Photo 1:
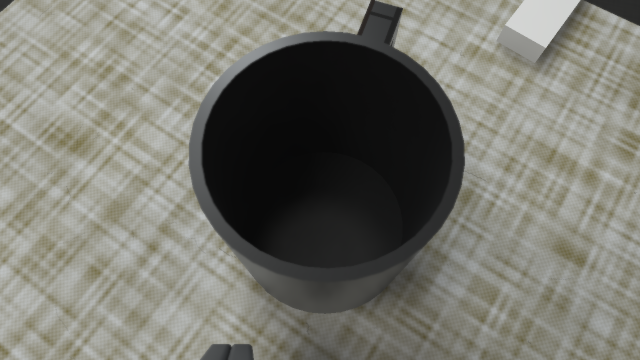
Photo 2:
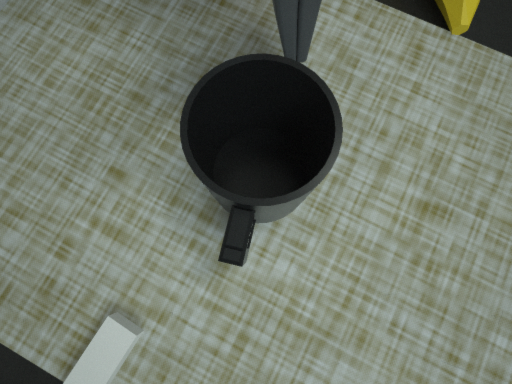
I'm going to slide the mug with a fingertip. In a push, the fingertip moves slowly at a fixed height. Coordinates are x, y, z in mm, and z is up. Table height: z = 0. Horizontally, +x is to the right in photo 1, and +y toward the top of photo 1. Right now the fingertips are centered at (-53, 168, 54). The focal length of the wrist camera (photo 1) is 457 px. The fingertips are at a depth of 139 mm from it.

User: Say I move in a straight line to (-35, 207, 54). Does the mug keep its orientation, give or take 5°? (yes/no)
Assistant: yes

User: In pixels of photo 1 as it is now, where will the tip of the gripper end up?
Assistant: (296, 228)

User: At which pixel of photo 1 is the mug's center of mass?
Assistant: (330, 185)

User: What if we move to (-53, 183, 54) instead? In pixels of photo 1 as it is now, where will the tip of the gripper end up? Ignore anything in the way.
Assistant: (235, 300)

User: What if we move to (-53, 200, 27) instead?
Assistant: (250, 263)
